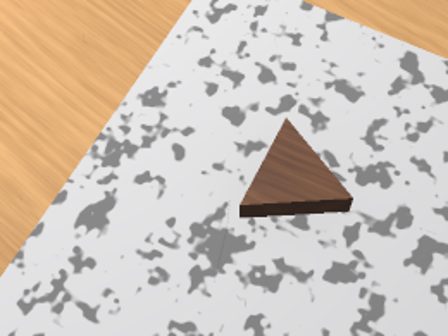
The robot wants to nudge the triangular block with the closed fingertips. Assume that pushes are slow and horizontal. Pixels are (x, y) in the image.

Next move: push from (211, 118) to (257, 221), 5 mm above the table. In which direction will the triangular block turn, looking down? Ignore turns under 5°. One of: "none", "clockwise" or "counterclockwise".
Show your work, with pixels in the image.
In the image, it goes mostly down.
The center of mass is at (291, 179).
The push's line passes left of the center of mass.
Pushing down, left of the center of mass, turns it counterclockwise.
Answer: counterclockwise
